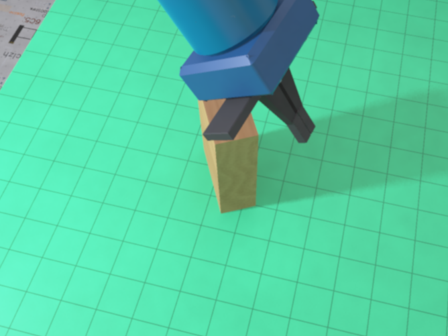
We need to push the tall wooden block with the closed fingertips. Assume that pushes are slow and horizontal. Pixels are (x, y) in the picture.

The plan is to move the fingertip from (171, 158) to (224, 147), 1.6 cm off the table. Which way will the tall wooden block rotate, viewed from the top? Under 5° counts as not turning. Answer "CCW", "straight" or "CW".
CW
